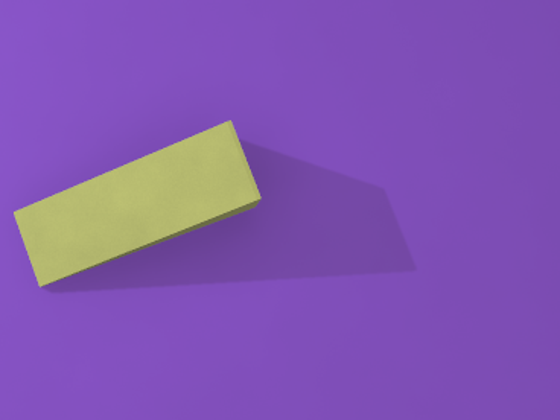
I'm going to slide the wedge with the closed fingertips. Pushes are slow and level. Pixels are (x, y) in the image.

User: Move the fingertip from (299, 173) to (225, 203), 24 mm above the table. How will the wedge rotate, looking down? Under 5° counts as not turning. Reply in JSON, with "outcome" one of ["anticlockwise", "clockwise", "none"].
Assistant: {"outcome": "clockwise"}

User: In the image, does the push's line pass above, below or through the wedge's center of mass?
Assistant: Below it

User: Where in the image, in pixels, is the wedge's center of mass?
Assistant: (163, 196)

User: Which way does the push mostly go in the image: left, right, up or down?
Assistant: left
